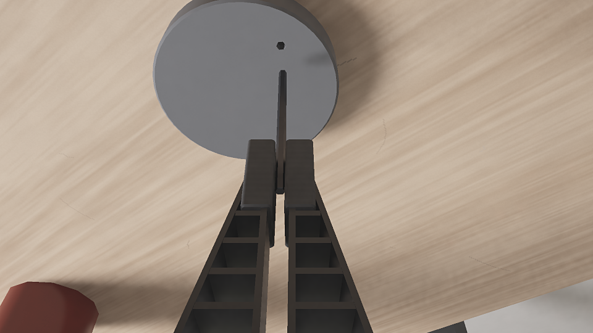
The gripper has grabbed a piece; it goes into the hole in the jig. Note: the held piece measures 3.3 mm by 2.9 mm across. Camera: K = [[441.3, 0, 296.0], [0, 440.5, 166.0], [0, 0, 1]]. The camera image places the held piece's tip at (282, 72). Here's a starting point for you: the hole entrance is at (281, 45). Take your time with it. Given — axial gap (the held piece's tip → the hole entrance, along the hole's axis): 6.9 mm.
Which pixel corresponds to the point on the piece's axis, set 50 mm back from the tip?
(281, 144)

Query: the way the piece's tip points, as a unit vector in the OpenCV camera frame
[-0.01, -0.65, 0.76]

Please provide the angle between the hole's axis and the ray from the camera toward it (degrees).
26.6 degrees

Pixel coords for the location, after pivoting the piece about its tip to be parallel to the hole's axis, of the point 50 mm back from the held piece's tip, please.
(278, 147)

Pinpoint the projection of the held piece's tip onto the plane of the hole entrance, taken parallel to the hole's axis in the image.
(283, 64)

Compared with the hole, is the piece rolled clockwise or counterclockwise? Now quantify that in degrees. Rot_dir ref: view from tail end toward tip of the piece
Hard to tell from this view: probably between 28.0 degrees clockwise and 5.0 degrees counterclockwise. I'd look again from closer, or from another side.

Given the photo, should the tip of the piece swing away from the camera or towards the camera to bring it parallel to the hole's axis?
Towards

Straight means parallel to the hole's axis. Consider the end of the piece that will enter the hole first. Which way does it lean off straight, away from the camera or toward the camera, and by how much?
Away from the camera, 1.6°

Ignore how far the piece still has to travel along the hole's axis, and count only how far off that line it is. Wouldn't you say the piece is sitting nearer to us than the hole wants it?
No

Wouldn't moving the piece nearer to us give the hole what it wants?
Yes
